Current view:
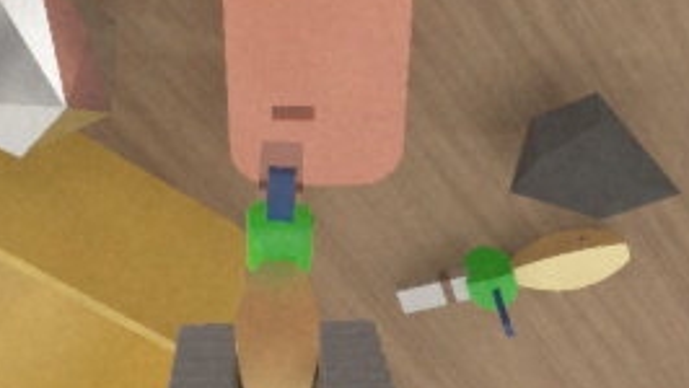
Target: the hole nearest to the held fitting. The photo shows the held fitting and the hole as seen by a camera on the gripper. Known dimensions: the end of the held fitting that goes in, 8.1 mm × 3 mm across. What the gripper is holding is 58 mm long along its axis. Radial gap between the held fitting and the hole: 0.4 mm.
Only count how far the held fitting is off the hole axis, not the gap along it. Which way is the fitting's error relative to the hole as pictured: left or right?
Left
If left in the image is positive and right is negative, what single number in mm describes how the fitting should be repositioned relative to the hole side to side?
-2.7 mm
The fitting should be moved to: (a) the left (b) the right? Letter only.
b
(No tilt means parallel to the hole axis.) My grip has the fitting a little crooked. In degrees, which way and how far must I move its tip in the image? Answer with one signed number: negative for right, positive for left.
2°
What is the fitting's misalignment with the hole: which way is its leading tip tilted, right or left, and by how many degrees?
Right, 2 degrees
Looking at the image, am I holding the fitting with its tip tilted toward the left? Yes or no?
No
